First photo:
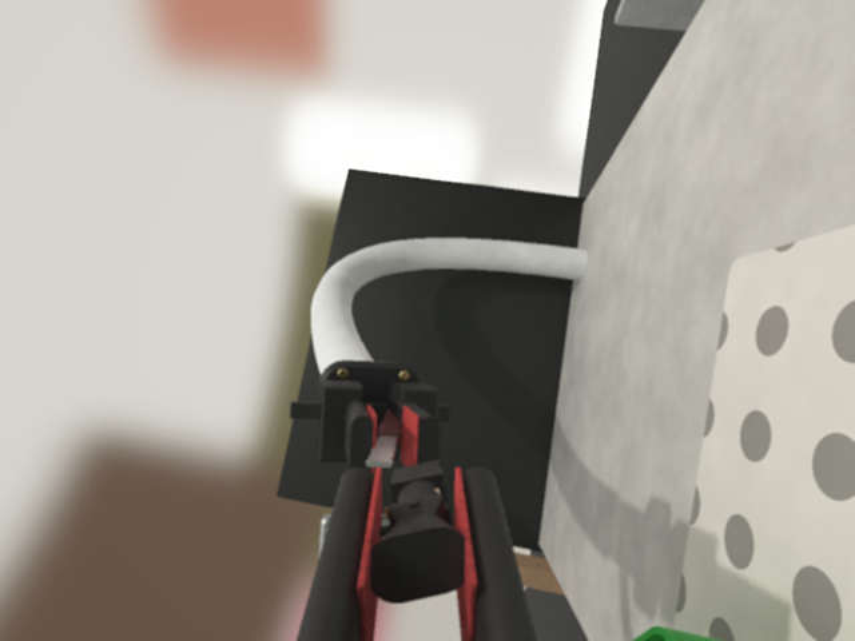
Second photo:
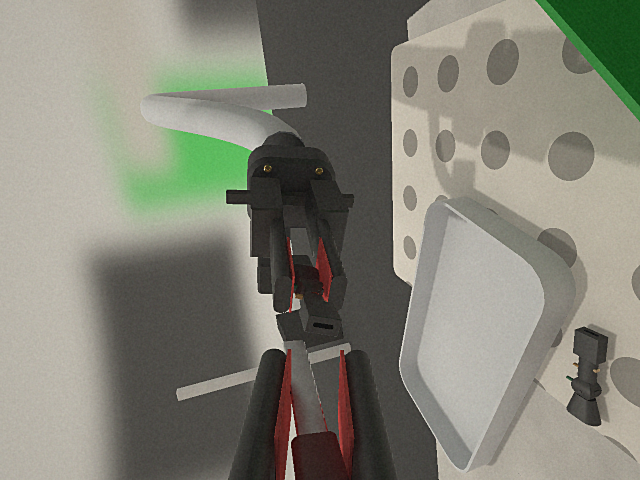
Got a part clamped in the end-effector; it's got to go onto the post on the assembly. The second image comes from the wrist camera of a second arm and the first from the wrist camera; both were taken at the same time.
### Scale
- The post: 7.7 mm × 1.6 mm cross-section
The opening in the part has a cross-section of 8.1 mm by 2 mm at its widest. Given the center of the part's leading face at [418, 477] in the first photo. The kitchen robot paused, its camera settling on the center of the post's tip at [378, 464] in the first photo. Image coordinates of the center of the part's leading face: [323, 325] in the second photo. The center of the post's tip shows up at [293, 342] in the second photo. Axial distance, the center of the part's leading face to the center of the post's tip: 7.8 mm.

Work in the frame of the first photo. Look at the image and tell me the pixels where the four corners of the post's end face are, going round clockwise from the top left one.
[366, 461], [391, 462], [391, 467], [365, 466]
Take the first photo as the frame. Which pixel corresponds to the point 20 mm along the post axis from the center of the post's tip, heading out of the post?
[372, 483]
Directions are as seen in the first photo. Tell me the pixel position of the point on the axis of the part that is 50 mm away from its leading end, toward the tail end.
[418, 553]
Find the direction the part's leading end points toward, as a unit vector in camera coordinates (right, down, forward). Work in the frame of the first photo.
[-0.02, 0.07, 1.00]
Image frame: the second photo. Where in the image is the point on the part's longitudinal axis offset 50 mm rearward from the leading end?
[304, 278]
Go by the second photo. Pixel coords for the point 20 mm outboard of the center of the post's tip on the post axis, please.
[288, 316]
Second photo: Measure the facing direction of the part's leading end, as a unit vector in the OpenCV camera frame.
[0.18, 0.26, -0.95]
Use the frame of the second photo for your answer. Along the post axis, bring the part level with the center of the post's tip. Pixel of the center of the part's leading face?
[327, 336]
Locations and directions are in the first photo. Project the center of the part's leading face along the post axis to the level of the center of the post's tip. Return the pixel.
[418, 470]
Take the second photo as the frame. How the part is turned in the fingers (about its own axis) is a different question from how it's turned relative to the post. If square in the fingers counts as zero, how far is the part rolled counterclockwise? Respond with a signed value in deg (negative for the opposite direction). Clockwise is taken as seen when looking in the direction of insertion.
+12
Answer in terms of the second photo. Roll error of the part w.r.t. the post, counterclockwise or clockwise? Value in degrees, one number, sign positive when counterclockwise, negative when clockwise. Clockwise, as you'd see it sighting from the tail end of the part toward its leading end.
+14
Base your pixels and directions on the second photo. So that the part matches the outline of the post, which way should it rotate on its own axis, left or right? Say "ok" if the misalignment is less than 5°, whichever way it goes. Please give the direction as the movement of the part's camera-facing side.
left
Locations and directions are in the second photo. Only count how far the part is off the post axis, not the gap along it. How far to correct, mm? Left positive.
12.0 mm
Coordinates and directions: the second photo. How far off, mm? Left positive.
-12.0 mm
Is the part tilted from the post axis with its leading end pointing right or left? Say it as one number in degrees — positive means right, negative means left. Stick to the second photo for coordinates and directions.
0
